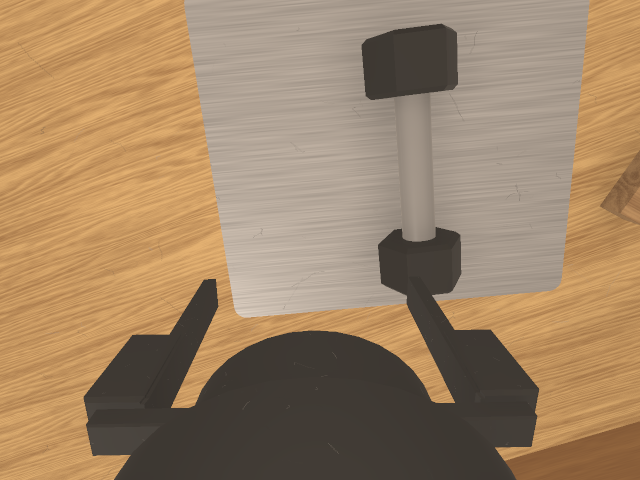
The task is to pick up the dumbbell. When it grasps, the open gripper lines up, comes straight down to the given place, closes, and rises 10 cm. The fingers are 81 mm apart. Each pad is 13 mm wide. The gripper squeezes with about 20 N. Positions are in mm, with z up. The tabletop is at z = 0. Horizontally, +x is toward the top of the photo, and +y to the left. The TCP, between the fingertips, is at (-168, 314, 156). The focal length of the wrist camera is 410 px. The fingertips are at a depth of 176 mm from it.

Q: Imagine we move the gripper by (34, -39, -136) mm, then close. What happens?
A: A finger hits the dumbbell on the way in.

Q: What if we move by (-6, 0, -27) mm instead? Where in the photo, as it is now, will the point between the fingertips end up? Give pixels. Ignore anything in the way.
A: (312, 279)

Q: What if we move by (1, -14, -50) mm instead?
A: (337, 250)

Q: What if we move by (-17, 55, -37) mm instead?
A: (207, 292)

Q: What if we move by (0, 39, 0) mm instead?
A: (220, 291)

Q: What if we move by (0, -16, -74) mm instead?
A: (339, 239)

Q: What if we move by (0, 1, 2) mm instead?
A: (310, 292)

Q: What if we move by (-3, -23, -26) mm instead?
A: (359, 274)

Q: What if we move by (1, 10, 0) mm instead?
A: (289, 288)
